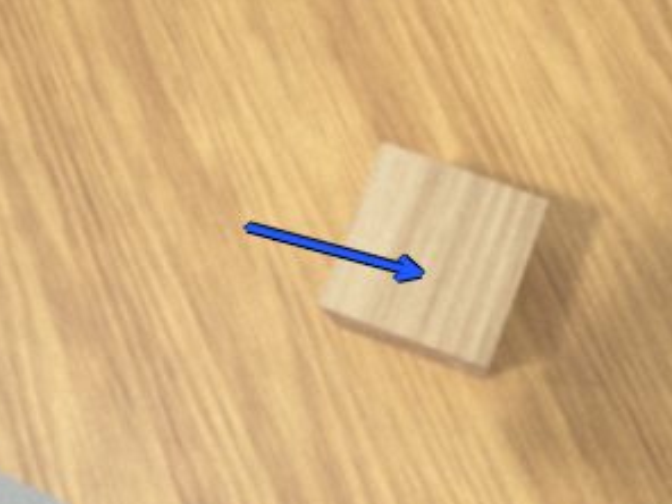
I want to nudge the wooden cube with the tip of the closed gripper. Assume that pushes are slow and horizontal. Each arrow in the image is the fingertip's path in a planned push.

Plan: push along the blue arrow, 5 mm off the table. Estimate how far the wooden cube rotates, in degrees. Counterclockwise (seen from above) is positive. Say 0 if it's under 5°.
0

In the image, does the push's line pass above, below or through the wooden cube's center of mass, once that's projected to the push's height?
Through it

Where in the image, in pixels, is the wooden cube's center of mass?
(435, 268)

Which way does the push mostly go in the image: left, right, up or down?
right
